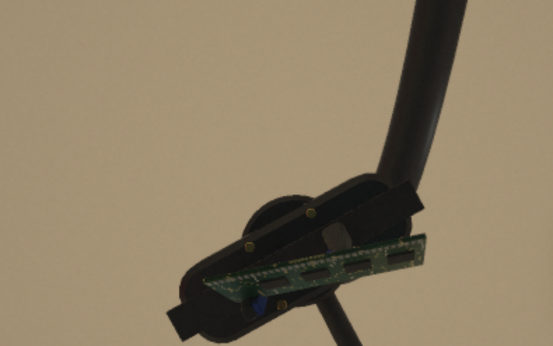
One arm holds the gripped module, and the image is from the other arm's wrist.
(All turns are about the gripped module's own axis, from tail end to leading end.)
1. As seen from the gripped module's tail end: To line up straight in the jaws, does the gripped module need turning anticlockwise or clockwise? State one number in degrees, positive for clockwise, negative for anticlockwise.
18

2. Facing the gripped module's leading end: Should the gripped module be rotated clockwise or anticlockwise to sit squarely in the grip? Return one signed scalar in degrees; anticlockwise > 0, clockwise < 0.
18

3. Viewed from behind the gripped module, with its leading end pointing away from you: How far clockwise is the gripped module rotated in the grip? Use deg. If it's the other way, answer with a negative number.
-18

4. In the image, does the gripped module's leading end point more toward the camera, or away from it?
Toward

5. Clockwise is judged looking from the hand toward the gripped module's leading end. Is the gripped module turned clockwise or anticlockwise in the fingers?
Anticlockwise
